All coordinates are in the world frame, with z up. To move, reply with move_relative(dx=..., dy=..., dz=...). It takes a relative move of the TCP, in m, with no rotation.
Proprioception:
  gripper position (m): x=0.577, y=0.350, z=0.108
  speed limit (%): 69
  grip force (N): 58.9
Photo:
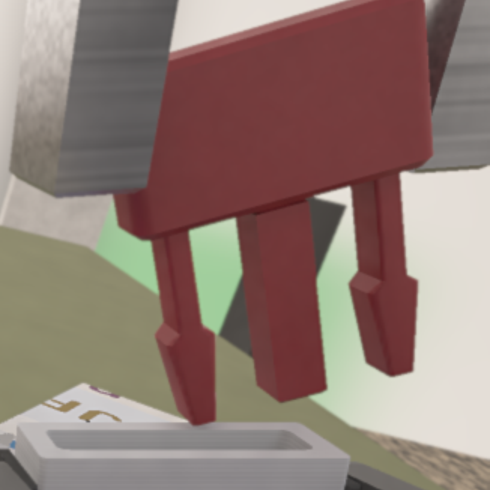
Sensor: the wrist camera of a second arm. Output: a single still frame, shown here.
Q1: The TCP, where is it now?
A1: x=0.577, y=0.350, z=0.108
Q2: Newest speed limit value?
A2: 69%
